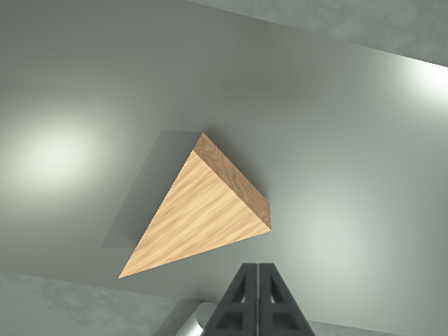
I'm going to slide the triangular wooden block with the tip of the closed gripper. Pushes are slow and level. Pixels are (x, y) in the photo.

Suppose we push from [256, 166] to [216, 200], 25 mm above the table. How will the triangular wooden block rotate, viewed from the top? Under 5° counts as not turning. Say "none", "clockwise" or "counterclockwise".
none
